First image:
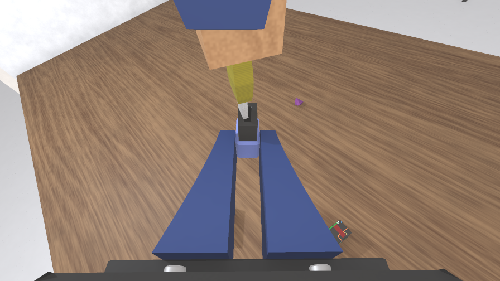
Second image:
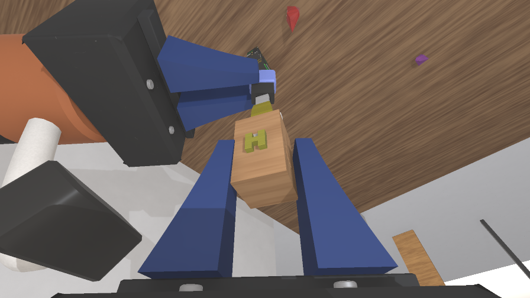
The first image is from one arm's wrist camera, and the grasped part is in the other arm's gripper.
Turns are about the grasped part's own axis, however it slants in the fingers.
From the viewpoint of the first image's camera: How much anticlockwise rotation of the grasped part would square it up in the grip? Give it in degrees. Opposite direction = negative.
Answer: -17

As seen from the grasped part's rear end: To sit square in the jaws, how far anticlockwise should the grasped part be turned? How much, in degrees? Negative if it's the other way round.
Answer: -17

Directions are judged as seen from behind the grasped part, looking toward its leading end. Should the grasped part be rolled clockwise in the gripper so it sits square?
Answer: Yes
